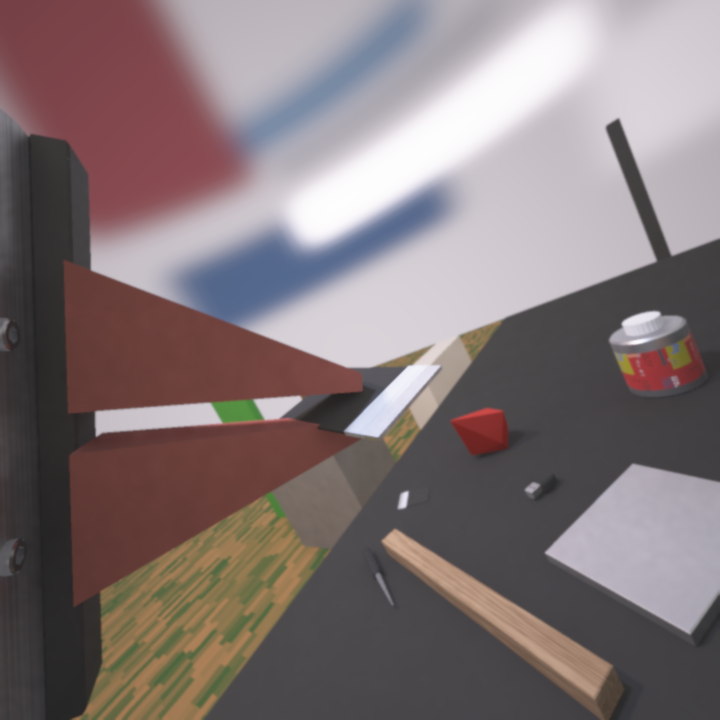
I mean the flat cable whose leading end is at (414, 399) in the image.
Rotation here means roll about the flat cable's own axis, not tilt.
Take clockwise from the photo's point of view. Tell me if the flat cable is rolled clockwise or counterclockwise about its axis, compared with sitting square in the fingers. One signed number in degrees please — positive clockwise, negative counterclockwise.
-29
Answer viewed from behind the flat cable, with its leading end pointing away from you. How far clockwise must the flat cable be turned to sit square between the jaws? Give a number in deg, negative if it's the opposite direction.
-29
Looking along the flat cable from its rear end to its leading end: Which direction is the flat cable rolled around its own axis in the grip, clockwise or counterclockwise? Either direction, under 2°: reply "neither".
Clockwise
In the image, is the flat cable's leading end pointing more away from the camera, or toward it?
Toward
